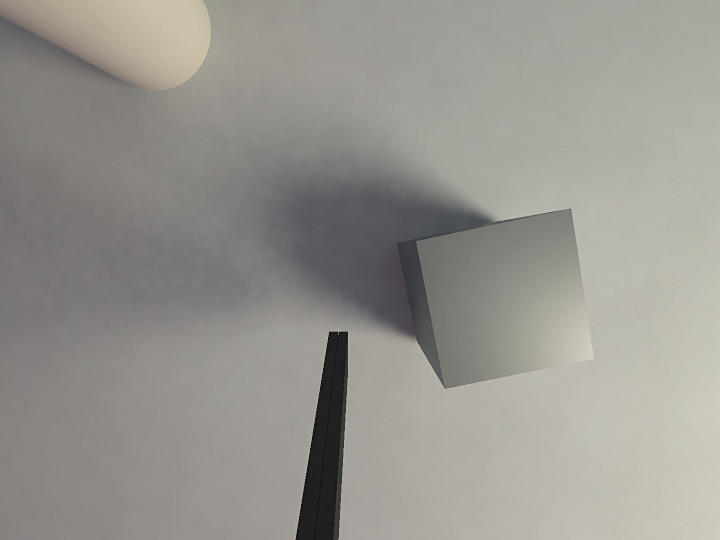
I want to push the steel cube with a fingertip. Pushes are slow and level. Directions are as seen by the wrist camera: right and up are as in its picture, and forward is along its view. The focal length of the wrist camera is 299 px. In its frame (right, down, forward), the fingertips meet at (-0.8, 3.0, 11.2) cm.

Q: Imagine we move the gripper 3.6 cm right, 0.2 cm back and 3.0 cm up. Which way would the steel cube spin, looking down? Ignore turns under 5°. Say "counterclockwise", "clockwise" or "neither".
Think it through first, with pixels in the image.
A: The push goes from (339, 351) to (435, 272).
In the image, it goes mostly right.
The center of mass is at (476, 289). Projected to the push's height, it's at (485, 292).
The push's line passes above the center of mass.
Pushing right, above the center of mass, turns it clockwise.
Answer: clockwise

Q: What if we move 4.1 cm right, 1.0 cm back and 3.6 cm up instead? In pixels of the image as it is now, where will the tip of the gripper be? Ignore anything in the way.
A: (456, 254)

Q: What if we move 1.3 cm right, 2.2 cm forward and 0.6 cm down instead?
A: (370, 351)

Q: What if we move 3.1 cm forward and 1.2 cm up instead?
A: (343, 307)

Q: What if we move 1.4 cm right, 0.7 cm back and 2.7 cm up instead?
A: (377, 280)

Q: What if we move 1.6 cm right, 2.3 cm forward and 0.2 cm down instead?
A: (378, 341)
